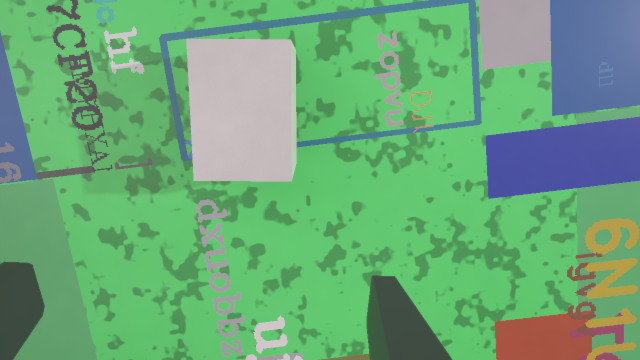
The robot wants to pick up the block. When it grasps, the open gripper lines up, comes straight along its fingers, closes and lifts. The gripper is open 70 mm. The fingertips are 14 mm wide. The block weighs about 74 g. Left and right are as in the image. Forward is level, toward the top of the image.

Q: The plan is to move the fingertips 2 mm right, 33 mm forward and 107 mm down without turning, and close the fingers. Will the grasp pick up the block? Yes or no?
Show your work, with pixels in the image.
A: Open fingertips: (183, 106) and (345, 113)
Their height above the table: 13 mm
Way in: clear.
The fingers overlap it by 33 mm from their tips.
Width at the pads: 36 mm
Once gripped, the pads press on it head-on.
Weight: about 74 g
Center of mass: (249, 109)
The pads can hold that.
Answer: Yes
